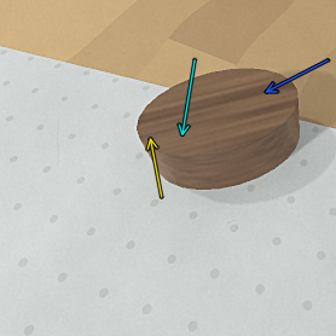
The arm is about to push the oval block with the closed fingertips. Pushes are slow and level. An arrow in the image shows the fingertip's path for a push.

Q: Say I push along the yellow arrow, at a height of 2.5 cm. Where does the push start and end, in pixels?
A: From (161, 197) to (150, 139)

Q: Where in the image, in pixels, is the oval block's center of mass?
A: (224, 127)

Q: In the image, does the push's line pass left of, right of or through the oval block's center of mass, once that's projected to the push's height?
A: Left of it

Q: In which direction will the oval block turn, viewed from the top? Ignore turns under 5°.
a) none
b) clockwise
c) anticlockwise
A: b
